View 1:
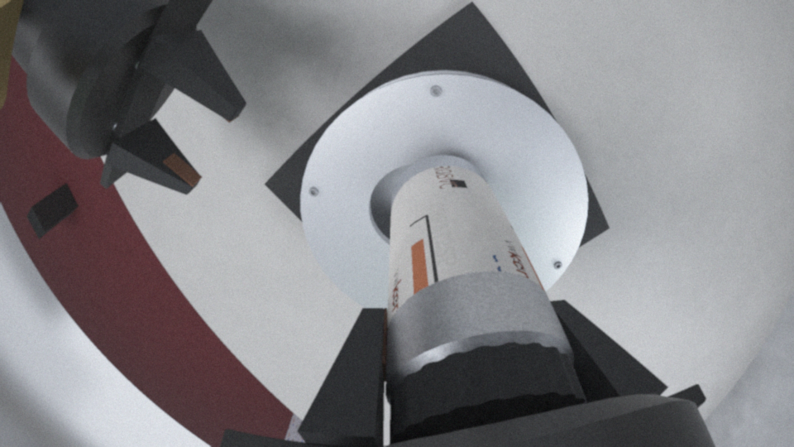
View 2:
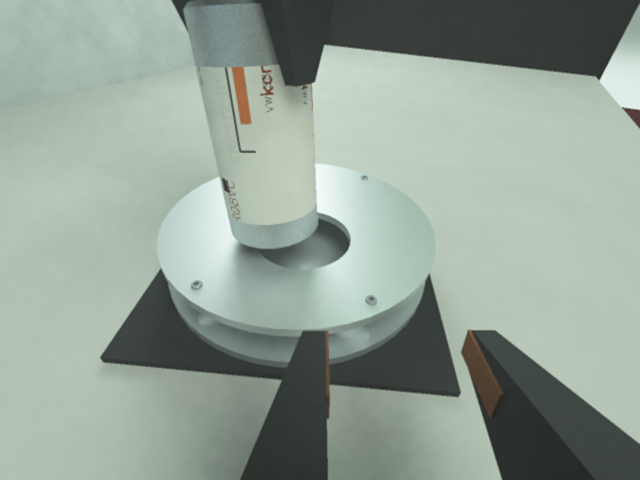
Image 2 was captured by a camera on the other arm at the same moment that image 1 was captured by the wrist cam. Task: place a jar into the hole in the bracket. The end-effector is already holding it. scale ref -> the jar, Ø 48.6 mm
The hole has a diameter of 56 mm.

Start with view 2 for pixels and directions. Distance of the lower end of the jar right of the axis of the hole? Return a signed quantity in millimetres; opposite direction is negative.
-15.8
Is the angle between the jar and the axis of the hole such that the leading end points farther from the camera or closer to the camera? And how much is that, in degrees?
Closer, 5°
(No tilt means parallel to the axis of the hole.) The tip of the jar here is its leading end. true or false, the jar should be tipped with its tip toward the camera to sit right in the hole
false
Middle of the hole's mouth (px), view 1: [420, 213]
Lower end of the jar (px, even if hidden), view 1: [440, 200]
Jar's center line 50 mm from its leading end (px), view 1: [456, 264]
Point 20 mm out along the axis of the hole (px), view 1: [418, 233]
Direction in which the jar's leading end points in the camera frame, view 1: [0.00, -0.52, 0.85]
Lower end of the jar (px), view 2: [275, 226]
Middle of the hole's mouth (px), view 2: [303, 236]
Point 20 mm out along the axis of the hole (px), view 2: [303, 207]
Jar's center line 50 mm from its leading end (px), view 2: [264, 137]
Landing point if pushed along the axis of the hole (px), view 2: [275, 237]
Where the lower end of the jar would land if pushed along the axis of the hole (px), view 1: [440, 193]
